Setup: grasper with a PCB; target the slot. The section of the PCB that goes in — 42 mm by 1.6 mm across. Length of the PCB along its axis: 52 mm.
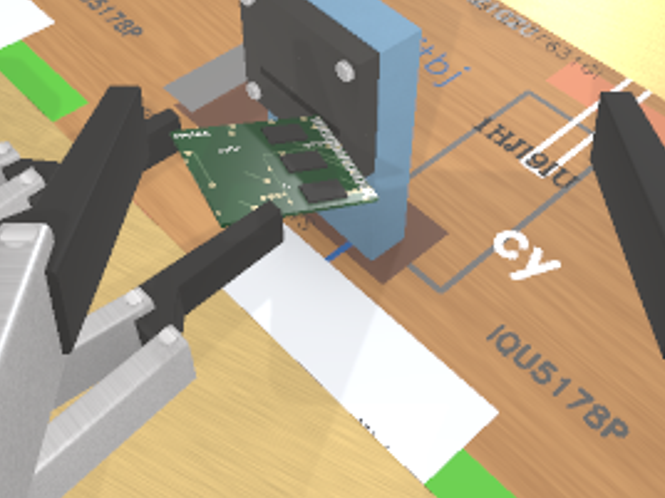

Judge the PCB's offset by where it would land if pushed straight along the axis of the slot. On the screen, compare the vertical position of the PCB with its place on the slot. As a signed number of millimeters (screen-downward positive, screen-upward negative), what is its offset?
+24.3 mm
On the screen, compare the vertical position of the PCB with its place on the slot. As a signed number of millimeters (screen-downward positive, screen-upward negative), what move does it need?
-24.3 mm
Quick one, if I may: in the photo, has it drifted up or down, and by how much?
Down, 24.3 mm
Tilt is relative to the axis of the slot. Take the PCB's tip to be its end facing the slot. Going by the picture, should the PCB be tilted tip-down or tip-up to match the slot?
tip-up
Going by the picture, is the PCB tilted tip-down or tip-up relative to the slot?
tip-down
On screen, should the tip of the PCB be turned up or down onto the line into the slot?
up
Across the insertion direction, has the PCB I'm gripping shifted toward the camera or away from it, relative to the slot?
It has shifted toward the camera.
